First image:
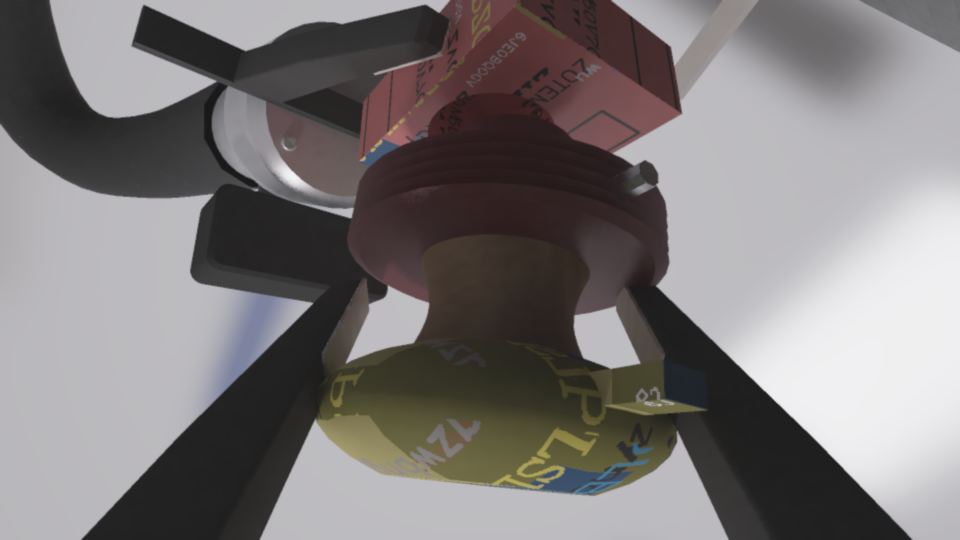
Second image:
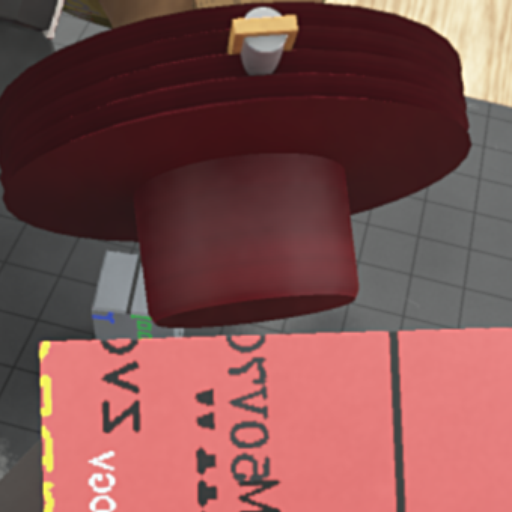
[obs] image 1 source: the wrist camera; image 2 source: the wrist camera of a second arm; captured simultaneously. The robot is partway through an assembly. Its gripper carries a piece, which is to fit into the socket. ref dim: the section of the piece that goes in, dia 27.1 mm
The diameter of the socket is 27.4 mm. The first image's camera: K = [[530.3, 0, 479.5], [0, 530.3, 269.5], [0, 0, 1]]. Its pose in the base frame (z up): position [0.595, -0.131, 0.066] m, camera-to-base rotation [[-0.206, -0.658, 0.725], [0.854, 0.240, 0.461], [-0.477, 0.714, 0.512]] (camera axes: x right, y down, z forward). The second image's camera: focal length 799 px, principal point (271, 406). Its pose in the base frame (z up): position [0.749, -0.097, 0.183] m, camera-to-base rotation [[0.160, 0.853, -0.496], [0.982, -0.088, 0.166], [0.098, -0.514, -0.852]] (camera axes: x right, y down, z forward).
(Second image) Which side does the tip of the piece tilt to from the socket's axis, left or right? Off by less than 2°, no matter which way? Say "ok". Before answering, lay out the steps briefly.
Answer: Tip at (255, 312)
30 mm back along its center line: (226, 79)
If it were straight, that would be at (246, 82)
The difference has a component of 20.8 px left
At about 7.79 px/mm, that's 20.8 / 7.79 = 2.7 mm
Its back end leans asin(2.7 / 30) = 5° that way, so its tip points right
So: right

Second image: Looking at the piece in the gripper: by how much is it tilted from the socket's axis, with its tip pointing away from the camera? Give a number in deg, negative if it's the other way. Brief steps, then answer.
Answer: Tip at (255, 312)
30 mm back along its center line: (226, 79)
If it were straight, that would be at (246, 82)
The difference has a component of 4.2 px towards the camera
At about 3.47 px/mm, that's 4.2 / 3.47 = 1.2 mm
Its back end leans asin(1.2 / 30) = 2° that way, so its tip points away from the camera
So: 2

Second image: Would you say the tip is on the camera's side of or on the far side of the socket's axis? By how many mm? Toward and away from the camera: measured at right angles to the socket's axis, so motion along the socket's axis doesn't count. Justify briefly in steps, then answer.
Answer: The second image: tip at (255, 312), socket at (245, 364)
The first image: tip at (513, 155), socket at (491, 135)
Let g be the gap along the axis, d the offset away from the second image's camera, and s the offset to the right in the second image
s ≈ 1.4 mm
In the second image it looks 6.5 mm out along the axis: 1.0 g - 0.09 d = 6.5
In the first image it looks 4.5 mm across the axis (right is positive): 0.65 d + 0.76 s = 4.5
Solving: g = 7.0 mm, d = 5.3 mm
So: far side, 5.3 mm
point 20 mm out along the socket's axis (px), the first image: (492, 219)
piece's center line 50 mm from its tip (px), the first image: (493, 403)
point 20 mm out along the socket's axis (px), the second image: (239, 200)
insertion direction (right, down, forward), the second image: [0.04, 1.00, -0.04]
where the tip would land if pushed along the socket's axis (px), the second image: (257, 367)
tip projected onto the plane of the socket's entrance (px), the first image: (513, 126)

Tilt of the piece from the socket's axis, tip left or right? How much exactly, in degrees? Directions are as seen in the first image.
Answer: right, 5°

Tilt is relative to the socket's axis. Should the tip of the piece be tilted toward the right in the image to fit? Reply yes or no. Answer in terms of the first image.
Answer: no
